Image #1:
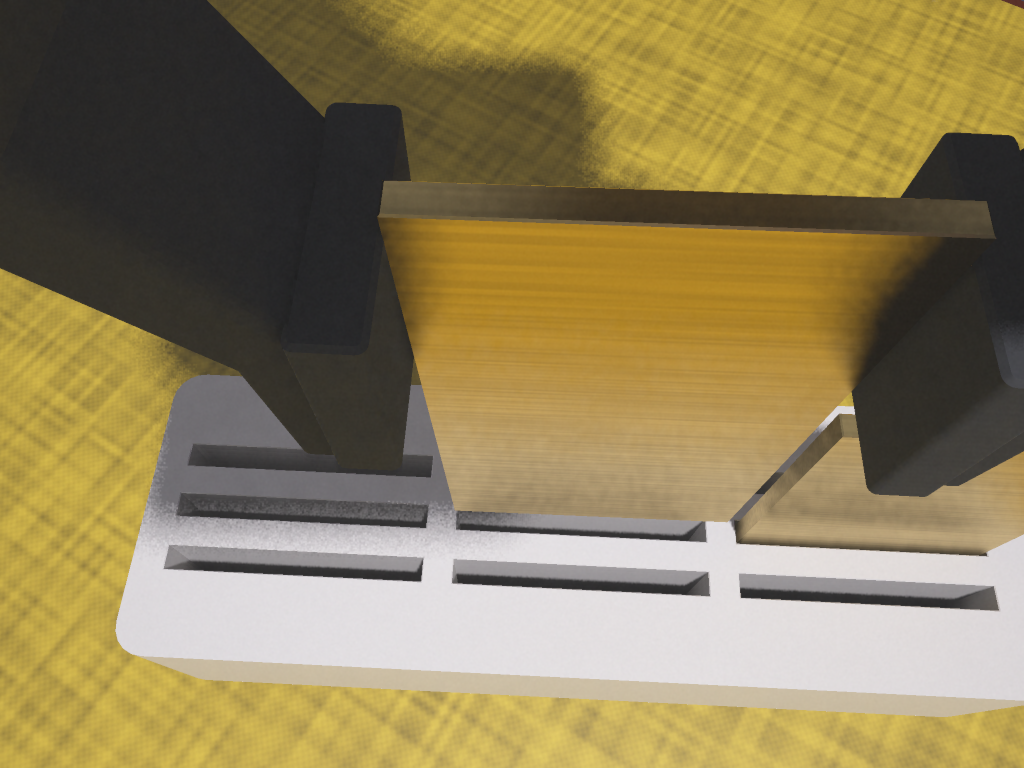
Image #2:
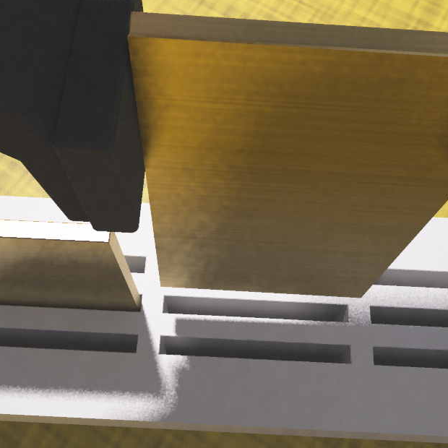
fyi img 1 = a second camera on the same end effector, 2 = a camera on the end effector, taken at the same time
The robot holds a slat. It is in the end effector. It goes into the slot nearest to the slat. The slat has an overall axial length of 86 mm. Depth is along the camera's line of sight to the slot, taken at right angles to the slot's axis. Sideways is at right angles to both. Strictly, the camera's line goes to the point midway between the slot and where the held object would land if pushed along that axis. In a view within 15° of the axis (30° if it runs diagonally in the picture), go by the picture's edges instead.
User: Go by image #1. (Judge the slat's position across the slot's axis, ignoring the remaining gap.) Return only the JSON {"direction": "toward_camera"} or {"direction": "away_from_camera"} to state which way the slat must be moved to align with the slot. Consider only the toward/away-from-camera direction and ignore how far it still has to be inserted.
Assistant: {"direction": "away_from_camera"}

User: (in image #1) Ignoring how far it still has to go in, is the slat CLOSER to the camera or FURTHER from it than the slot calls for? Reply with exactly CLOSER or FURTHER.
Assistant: CLOSER

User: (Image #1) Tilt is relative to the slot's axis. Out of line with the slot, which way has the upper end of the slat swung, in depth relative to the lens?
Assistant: Toward the lens

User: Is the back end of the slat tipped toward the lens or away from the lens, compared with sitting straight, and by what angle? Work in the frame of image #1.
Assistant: Toward the lens, 3°

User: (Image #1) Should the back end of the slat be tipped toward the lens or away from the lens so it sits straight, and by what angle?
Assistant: Away from the lens, 3°
